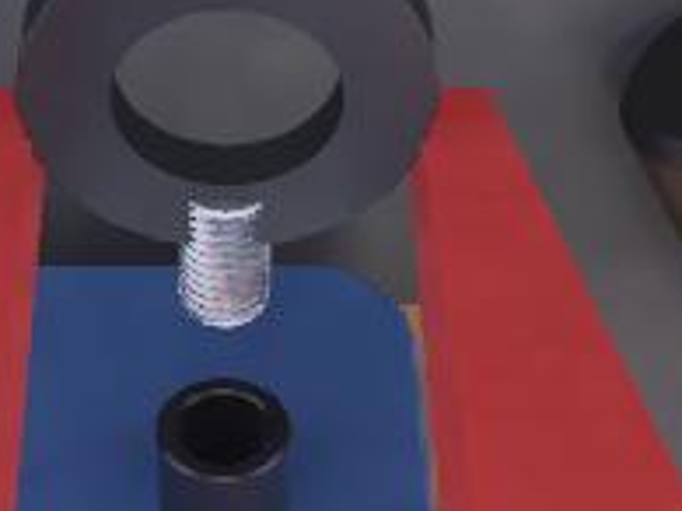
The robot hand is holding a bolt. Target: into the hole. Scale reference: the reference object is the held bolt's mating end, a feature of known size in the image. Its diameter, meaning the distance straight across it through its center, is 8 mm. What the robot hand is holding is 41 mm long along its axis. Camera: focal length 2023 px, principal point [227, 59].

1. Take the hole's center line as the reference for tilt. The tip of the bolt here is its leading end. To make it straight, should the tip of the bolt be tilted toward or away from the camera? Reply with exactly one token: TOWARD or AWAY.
TOWARD
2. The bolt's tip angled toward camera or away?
away
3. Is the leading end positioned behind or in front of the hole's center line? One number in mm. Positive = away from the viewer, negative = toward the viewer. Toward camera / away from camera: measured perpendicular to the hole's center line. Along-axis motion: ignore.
1.6
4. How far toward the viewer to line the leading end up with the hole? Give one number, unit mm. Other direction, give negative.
1.6
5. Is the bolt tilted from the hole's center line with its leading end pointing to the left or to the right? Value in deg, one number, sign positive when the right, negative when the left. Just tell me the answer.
-1
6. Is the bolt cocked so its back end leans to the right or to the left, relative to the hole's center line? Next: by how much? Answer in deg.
Right, 1 deg
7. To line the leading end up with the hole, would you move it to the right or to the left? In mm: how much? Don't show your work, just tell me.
Left, 0.1 mm
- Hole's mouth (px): [223, 426]
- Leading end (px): [224, 294]
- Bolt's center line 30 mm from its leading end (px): [227, 25]
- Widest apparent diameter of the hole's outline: 92 px
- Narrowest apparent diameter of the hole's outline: 70 px
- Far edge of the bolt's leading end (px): [224, 262]
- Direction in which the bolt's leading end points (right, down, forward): [-0.01, 0.76, 0.65]
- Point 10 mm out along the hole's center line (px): [223, 348]
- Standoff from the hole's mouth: 15.0 mm
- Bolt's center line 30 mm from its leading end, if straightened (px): [223, 16]
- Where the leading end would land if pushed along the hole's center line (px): [224, 412]
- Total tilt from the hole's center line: 2 deg
